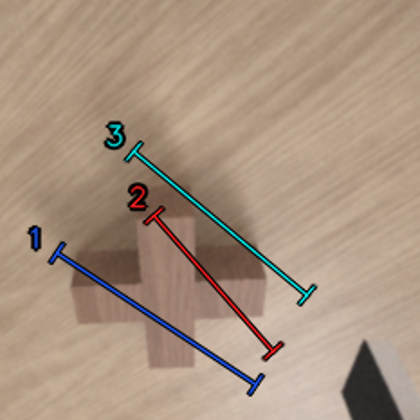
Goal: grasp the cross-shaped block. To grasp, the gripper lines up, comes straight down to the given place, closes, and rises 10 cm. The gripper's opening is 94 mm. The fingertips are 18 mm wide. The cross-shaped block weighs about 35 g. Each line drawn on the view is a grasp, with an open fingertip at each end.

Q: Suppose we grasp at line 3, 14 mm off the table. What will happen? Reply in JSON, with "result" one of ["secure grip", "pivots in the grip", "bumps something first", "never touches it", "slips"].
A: {"result": "slips"}
